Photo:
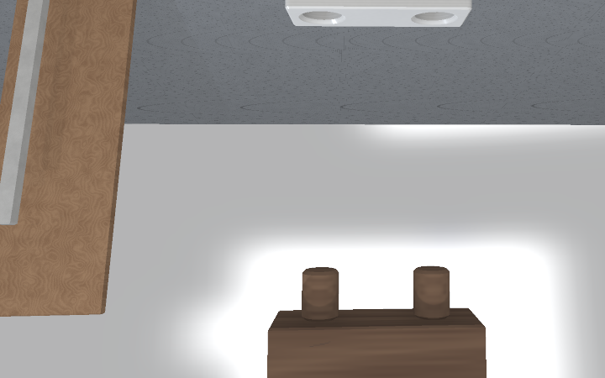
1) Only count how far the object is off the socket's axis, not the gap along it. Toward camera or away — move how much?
6.4 mm toward the camera.
